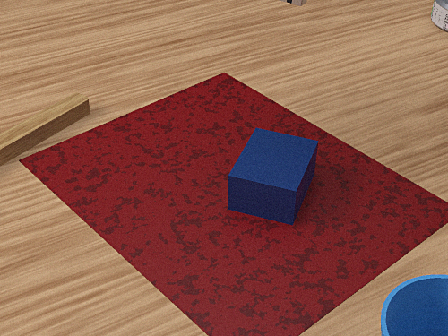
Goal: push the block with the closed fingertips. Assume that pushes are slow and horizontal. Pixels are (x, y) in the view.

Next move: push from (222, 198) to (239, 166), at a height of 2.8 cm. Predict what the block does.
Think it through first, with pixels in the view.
In the view, it goes mostly up.
The center of mass is at (273, 174). Projected to the push's height, it's at (274, 166).
The push's line passes left of the center of mass.
Pushing up, left of the center of mass, turns it clockwise.
Answer: It slides, and turns clockwise by about 25° (seen from above).
